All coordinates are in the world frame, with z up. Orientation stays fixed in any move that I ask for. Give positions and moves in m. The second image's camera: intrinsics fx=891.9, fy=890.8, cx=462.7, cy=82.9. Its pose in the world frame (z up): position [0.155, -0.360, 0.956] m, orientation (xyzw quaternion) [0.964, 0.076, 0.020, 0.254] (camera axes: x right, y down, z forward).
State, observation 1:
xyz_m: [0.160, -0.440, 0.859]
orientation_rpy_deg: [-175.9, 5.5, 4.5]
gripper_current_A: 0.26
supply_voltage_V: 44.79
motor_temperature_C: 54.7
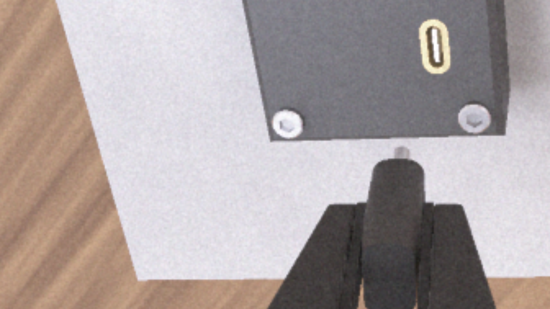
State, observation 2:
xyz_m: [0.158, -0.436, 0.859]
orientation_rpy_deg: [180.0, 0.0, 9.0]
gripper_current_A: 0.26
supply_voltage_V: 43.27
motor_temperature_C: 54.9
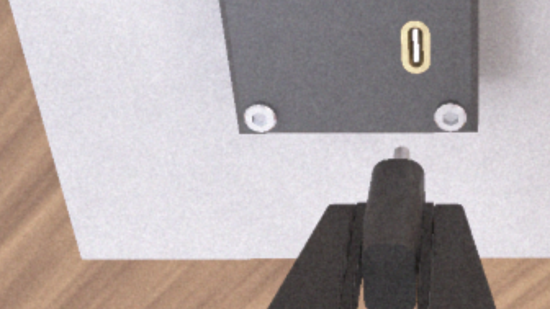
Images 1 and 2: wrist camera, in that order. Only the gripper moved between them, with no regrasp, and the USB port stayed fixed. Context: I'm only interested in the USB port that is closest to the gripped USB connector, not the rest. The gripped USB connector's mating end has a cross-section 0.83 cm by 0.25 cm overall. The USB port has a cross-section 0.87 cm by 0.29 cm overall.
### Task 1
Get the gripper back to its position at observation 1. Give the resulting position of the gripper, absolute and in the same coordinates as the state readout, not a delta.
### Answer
[0.160, -0.440, 0.859]
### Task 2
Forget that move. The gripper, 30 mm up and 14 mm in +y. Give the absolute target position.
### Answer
[0.158, -0.422, 0.889]
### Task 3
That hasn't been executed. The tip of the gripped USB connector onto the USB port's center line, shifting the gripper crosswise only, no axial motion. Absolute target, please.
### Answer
[0.158, -0.436, 0.859]
